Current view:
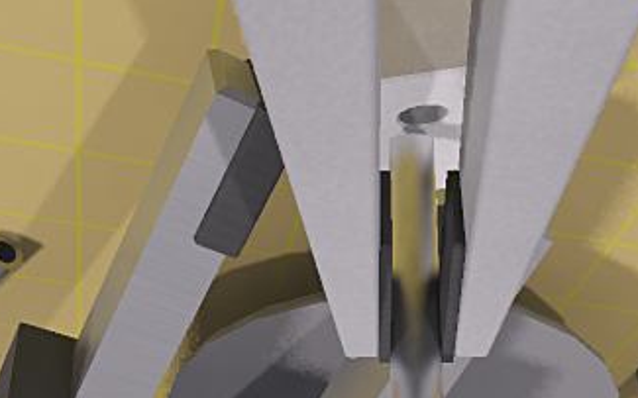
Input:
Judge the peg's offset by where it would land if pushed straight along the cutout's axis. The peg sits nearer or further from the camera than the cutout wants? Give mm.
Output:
Further, 2 mm.
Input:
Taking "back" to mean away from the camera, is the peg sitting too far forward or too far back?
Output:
too far back
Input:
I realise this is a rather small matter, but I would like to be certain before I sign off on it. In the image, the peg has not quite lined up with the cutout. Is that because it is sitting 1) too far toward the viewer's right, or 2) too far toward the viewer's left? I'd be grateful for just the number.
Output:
2
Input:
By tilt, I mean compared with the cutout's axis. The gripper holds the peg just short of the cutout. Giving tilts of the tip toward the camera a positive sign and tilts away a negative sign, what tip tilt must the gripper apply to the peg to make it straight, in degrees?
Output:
-4.3°
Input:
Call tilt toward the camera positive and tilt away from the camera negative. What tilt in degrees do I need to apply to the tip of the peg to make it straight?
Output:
-4.3°
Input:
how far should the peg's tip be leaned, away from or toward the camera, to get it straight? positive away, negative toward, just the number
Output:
+4.3°
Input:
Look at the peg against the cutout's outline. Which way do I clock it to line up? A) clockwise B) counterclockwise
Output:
B
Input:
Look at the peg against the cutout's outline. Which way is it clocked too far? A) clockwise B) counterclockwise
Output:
A
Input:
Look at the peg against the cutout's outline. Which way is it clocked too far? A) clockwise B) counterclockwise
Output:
A
